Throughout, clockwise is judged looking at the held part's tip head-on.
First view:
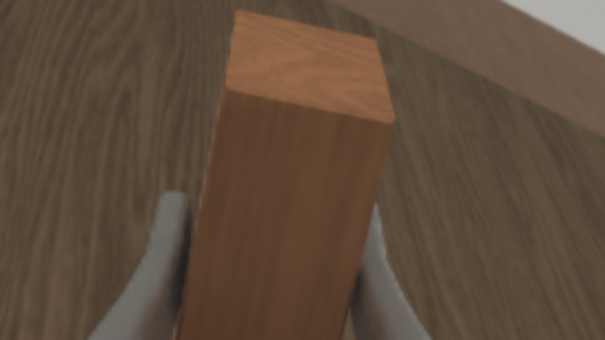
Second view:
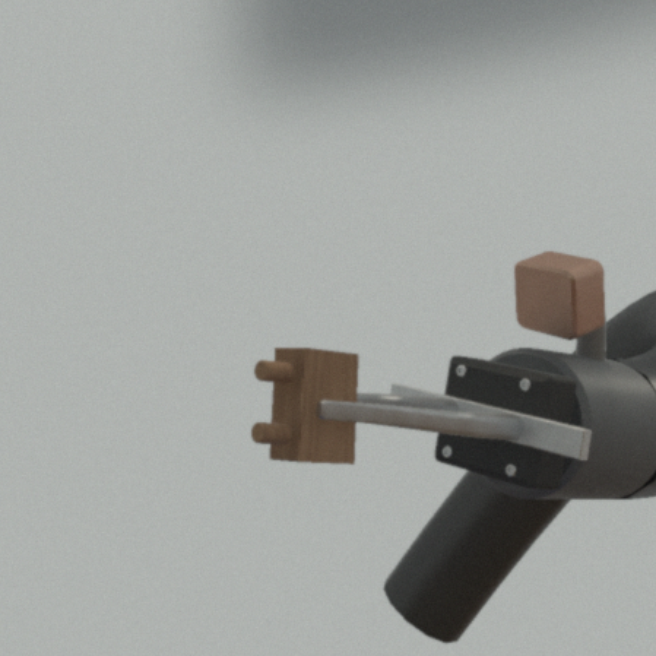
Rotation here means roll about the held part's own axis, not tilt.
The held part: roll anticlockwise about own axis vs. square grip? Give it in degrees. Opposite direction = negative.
10
